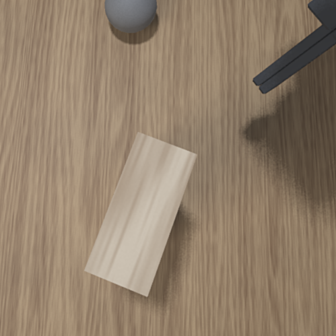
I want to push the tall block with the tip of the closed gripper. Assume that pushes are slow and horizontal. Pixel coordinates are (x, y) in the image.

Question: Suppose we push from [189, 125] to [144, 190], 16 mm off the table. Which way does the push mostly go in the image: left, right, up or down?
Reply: down

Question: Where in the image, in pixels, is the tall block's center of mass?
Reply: [133, 211]

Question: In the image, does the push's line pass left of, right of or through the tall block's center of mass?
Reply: Through it

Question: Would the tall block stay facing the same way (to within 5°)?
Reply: Yes.
